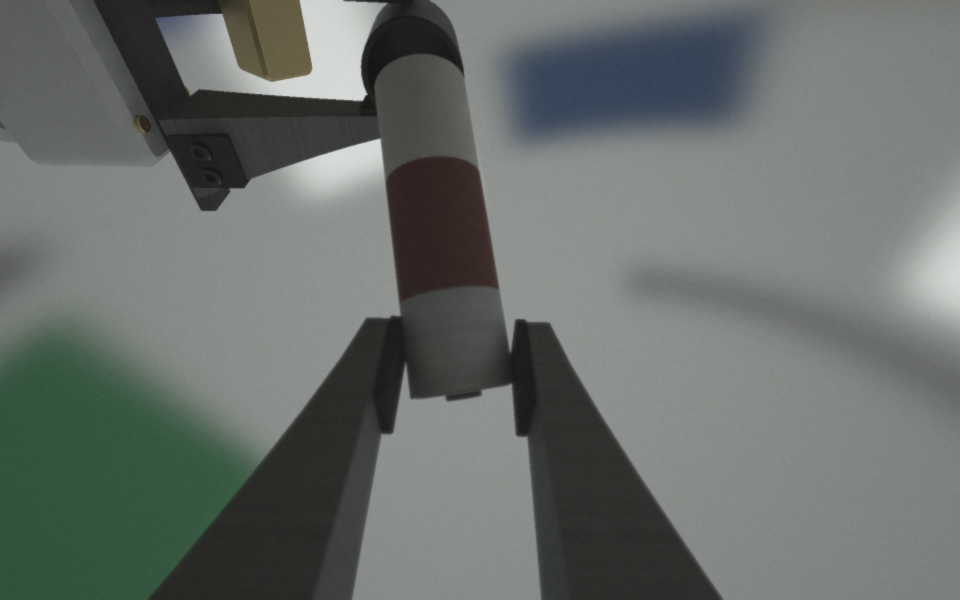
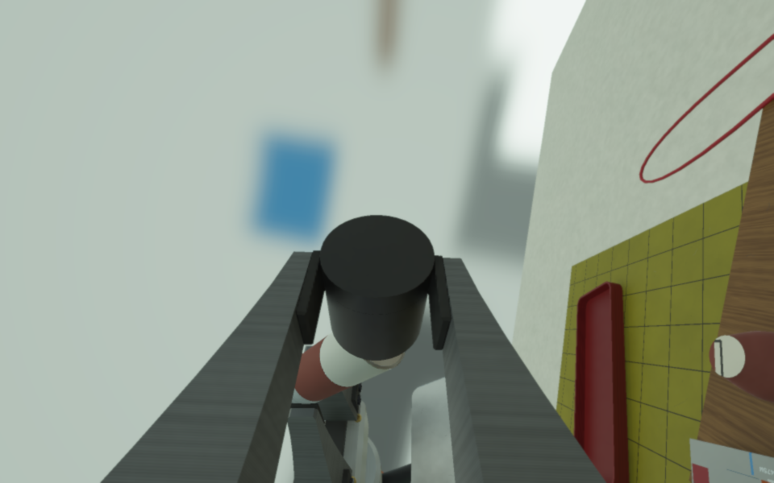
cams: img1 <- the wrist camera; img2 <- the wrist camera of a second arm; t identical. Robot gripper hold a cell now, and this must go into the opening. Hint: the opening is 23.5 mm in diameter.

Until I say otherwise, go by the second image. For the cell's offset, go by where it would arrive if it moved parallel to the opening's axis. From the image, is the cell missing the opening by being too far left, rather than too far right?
No
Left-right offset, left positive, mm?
-1.6 mm
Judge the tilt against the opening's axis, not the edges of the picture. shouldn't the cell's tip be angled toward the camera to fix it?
no
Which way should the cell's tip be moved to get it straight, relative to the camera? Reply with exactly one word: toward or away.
away
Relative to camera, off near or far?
Far
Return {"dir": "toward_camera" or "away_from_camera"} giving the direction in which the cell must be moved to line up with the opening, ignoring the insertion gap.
{"dir": "toward_camera"}
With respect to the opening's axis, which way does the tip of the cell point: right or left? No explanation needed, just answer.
right
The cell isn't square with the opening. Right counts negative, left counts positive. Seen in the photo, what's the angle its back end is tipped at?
33°
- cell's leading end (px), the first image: (420, 88)
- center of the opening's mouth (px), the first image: (413, 77)
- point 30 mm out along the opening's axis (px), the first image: (411, 123)
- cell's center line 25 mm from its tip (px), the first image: (434, 186)
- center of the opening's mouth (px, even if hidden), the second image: (376, 317)
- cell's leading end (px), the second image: (381, 336)
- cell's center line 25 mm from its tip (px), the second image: (344, 357)
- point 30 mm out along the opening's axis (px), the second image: (375, 364)
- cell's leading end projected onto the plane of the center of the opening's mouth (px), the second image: (382, 312)
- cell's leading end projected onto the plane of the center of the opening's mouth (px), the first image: (420, 70)
